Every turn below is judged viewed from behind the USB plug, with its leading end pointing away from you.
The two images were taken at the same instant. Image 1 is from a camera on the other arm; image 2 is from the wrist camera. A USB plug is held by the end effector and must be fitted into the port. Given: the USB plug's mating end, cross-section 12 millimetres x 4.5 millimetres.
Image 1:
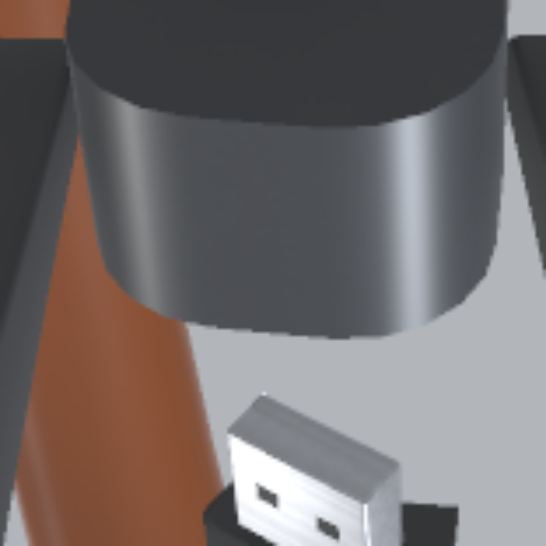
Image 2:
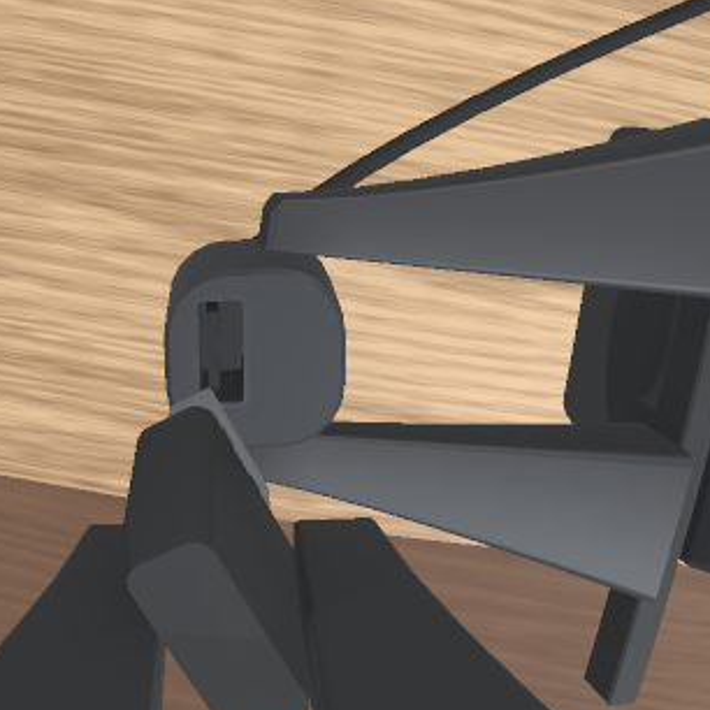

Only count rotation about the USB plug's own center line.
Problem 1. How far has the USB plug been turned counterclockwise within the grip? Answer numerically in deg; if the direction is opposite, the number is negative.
27

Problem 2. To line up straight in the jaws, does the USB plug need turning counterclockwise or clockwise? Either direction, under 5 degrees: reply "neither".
clockwise

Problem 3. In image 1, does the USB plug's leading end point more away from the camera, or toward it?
toward
